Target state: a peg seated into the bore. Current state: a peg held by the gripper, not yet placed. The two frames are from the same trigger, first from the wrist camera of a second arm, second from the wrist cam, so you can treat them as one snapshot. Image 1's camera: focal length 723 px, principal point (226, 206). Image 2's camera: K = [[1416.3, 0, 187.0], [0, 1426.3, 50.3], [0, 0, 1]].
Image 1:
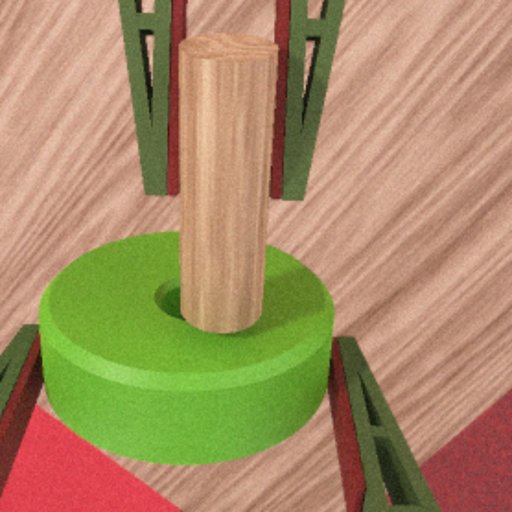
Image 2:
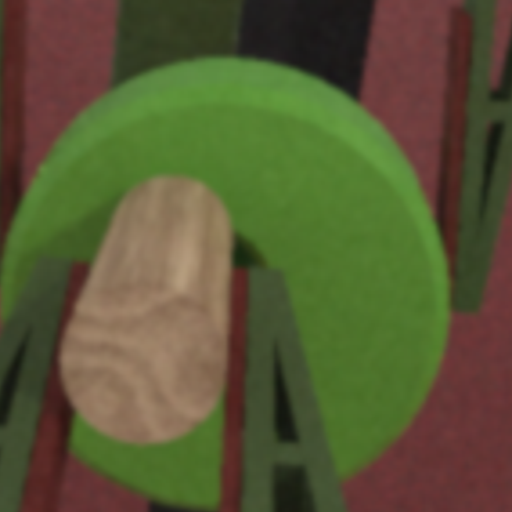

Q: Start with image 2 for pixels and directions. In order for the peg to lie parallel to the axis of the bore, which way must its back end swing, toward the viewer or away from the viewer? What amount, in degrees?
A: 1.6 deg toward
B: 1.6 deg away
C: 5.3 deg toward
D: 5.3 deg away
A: D
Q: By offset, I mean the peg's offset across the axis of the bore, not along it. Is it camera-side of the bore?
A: Yes.
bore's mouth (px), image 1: (201, 296)
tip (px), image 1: (221, 307)
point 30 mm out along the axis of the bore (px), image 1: (204, 135)
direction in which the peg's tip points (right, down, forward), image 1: [-0.03, 0.87, 0.49]
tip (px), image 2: (171, 235)
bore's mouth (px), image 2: (202, 292)
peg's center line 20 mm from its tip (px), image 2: (161, 283)
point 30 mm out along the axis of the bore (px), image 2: (190, 408)
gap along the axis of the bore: 2.6 mm
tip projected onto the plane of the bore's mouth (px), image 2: (172, 227)
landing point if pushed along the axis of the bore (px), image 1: (220, 320)
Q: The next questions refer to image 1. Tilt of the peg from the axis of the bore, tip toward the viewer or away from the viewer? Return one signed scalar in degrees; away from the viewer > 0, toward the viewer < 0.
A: 5.3
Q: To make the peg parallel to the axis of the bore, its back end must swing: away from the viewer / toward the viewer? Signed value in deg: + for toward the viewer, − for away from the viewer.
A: -5.3
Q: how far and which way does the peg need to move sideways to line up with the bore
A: 3.5 mm left
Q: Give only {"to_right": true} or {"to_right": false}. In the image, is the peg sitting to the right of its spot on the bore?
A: {"to_right": true}
